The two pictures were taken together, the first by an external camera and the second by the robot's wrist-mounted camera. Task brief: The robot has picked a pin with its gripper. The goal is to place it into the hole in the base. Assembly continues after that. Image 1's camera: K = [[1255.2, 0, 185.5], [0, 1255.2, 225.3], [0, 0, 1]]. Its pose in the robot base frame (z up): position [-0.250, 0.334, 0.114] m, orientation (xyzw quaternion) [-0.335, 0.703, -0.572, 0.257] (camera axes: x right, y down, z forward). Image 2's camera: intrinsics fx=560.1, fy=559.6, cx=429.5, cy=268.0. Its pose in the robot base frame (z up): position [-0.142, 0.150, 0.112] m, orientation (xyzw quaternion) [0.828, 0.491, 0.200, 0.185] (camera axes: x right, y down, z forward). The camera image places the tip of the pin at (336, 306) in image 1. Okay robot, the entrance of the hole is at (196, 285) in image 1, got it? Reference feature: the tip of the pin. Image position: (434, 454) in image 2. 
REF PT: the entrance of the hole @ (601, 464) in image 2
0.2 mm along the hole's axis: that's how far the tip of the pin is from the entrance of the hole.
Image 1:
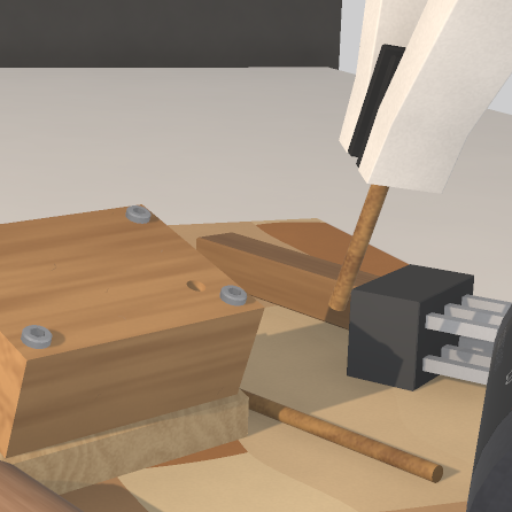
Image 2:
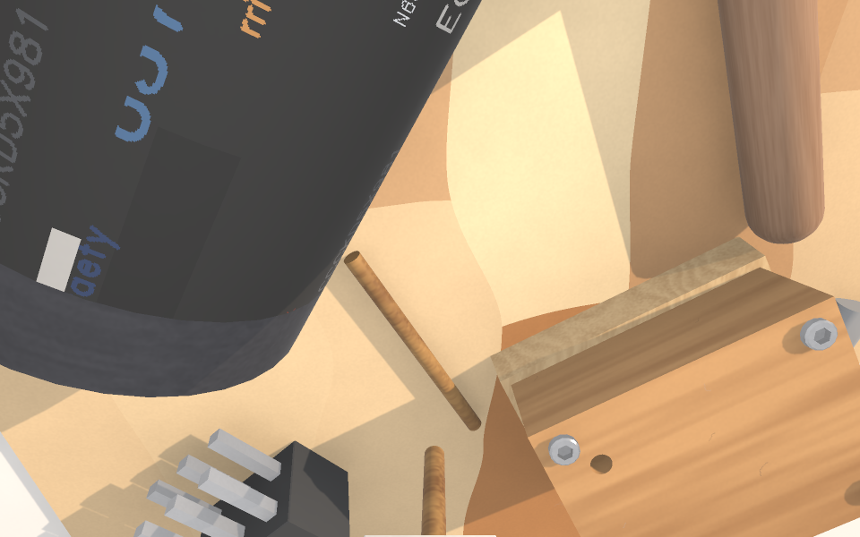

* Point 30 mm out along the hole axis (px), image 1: (228, 172)
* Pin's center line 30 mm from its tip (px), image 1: (376, 196)
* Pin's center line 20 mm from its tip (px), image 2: (433, 518)
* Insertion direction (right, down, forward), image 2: [0.01, -0.23, 0.97]
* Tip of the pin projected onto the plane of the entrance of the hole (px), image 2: (434, 454)
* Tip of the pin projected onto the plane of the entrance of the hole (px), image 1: (336, 306)
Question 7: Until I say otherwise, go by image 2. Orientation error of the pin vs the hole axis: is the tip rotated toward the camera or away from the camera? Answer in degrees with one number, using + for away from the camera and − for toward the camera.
0.4
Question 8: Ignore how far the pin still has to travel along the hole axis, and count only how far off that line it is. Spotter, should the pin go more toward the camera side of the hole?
No
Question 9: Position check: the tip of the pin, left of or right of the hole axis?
Left
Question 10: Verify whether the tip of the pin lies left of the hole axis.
Yes
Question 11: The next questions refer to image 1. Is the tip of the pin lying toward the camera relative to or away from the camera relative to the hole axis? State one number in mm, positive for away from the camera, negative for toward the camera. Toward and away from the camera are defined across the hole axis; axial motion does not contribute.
11
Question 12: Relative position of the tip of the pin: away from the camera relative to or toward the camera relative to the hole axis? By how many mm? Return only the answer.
Away, 11 mm
